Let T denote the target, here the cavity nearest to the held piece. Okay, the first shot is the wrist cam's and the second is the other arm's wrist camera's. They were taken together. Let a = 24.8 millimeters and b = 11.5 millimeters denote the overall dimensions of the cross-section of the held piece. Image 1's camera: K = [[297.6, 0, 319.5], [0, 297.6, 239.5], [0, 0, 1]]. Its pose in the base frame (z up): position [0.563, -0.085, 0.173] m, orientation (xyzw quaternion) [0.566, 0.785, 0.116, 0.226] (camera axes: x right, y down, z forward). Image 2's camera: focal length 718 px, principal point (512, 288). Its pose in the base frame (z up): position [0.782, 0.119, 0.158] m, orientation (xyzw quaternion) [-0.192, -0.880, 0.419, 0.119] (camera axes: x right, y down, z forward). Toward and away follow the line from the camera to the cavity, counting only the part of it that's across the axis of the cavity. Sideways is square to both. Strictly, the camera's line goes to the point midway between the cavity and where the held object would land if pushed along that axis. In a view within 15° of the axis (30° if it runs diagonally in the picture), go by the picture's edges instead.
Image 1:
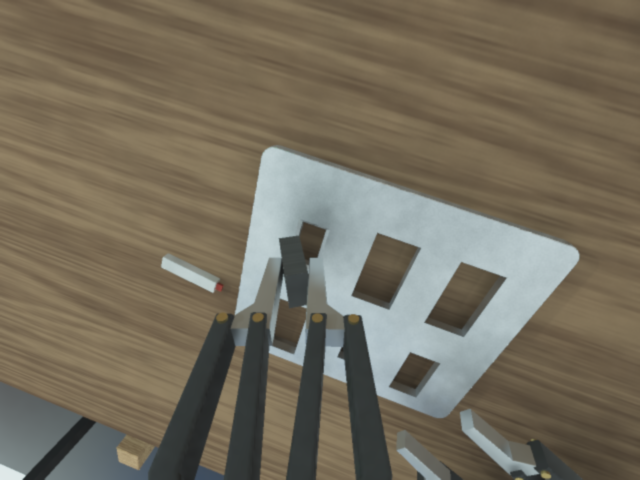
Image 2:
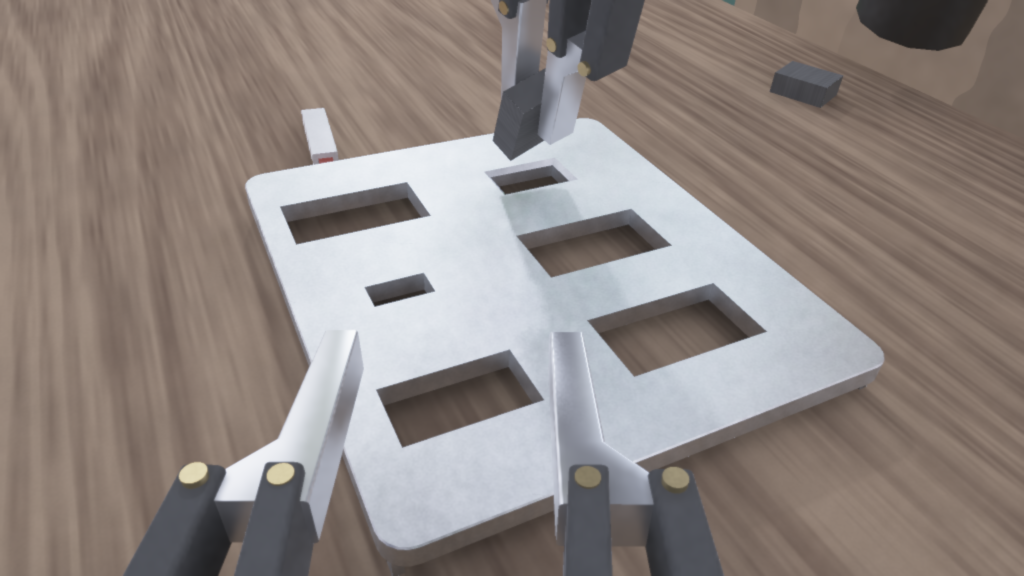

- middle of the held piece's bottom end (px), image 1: (290, 253)
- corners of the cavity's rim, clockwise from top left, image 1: (301, 222), (325, 231), (313, 269), (291, 260)
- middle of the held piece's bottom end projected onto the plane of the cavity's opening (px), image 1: (297, 242)
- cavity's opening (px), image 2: (530, 175)
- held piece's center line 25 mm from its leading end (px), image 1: (296, 284)

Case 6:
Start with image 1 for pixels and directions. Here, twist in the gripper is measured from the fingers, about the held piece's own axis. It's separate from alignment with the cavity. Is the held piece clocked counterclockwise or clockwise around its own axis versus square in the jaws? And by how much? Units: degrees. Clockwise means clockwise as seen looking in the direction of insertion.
counterclockwise, 1 deg

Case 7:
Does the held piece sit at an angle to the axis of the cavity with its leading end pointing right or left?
left

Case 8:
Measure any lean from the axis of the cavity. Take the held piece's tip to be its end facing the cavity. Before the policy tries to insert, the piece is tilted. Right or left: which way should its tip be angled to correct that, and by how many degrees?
Right, 28 degrees
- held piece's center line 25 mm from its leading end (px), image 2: (537, 96)

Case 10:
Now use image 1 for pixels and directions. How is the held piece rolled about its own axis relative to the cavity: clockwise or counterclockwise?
counterclockwise

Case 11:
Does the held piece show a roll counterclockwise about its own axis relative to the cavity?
yes

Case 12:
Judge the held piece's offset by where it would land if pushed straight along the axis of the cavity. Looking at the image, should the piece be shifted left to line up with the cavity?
No

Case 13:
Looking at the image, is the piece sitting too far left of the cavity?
Yes
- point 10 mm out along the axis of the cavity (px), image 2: (532, 153)
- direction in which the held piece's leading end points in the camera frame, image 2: [-0.16, 0.41, 0.90]
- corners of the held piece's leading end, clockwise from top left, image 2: (492, 141), (539, 113), (557, 132), (510, 161)
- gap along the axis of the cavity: 13.7 mm
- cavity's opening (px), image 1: (307, 246)
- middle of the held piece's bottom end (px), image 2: (525, 136)
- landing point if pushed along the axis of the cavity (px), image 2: (523, 167)
